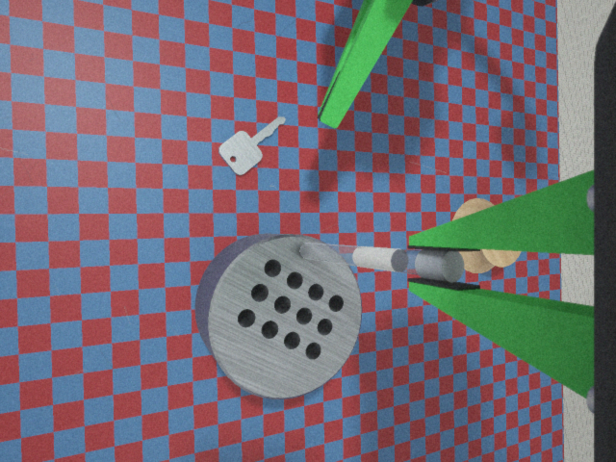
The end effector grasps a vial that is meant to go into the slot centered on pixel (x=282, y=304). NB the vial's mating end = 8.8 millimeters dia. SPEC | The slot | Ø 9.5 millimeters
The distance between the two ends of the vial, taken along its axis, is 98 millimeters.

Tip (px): (306, 250)
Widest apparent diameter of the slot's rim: 18 px
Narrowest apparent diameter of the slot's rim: 16 px
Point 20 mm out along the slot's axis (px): (296, 311)
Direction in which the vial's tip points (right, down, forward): [-0.49, -0.01, 0.87]
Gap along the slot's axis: 3 mm
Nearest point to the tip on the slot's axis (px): (284, 305)
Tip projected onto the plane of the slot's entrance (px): (304, 250)

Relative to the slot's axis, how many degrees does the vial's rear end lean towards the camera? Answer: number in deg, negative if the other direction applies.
-5.4

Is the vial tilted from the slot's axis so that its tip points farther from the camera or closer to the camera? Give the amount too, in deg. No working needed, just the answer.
Closer, 5.4°

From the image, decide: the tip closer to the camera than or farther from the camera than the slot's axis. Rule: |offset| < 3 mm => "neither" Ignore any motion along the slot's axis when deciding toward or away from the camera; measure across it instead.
Farther

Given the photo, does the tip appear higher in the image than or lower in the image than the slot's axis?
Higher

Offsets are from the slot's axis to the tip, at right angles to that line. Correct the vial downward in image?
Yes
